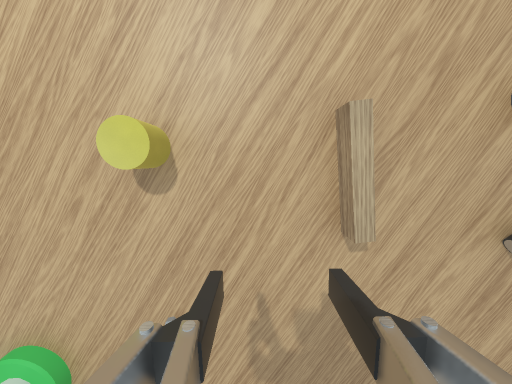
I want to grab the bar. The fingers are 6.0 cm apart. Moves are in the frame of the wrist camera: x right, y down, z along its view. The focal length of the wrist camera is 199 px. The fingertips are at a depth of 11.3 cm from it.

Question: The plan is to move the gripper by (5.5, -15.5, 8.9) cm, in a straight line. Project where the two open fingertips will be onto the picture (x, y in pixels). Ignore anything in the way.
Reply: (292, 91) and (350, 90)

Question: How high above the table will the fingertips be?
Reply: 0.1 cm

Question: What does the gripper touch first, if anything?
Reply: The bar

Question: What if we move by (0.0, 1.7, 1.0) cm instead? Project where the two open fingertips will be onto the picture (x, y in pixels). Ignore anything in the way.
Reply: (226, 304) and (322, 302)

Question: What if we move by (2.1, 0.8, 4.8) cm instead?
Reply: (259, 266) and (332, 265)

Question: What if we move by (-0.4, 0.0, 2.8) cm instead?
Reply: (224, 266) and (308, 264)

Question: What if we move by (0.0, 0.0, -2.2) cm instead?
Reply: (215, 305) and (346, 303)
